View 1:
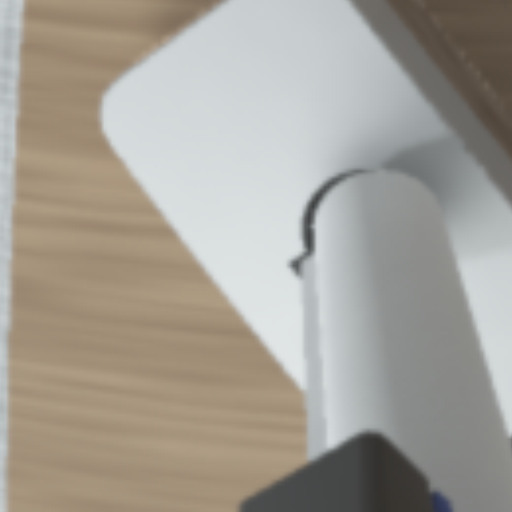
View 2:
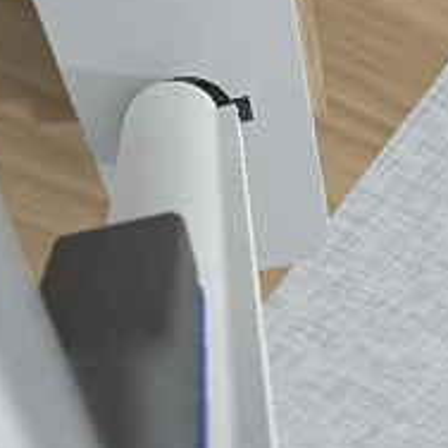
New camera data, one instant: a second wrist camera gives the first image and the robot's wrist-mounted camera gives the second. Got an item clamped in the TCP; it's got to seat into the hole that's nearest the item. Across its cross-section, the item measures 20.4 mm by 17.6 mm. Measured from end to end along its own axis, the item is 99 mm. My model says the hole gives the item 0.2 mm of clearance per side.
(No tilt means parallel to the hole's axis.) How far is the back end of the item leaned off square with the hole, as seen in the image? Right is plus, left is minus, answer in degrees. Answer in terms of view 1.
7°

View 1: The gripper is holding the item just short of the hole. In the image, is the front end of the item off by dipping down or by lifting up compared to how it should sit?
up

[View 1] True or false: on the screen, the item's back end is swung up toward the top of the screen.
False

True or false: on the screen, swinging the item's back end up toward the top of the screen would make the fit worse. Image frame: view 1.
False

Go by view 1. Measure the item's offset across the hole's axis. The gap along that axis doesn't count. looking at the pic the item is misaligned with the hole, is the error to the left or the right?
to the right

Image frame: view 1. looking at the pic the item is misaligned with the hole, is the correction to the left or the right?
to the left

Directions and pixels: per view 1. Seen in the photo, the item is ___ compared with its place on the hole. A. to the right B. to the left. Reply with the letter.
A

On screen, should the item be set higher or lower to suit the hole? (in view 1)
lower

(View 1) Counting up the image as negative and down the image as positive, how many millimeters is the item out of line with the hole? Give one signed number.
-1.0 mm

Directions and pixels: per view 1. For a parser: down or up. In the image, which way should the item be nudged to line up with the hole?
down
